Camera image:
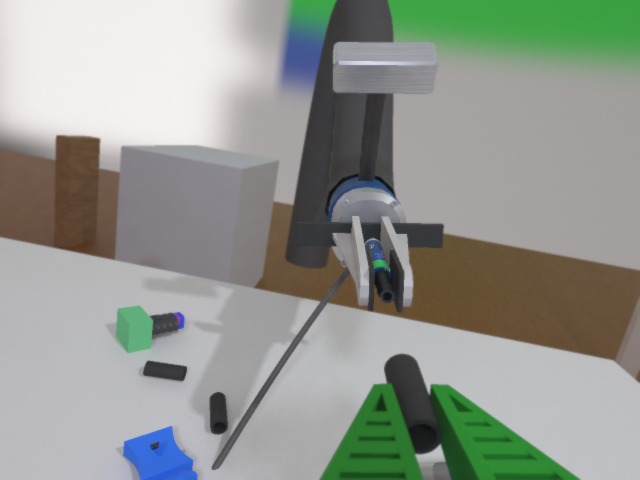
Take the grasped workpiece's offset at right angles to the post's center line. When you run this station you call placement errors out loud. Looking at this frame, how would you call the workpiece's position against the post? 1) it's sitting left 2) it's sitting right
1

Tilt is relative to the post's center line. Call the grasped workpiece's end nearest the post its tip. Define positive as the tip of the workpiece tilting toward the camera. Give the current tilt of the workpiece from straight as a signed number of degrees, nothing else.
5

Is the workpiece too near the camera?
No

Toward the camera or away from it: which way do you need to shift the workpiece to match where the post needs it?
Toward

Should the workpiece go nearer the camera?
Yes
